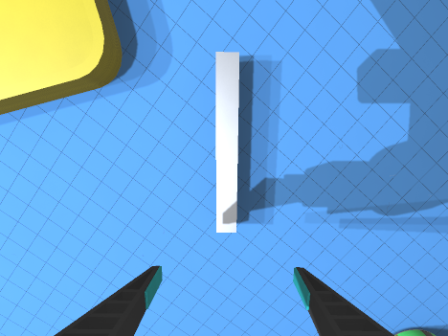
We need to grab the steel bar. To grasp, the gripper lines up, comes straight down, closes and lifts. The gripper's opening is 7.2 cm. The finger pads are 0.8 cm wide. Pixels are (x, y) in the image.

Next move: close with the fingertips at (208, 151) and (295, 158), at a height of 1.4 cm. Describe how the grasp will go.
It's held firmly, and lifts cleanly.
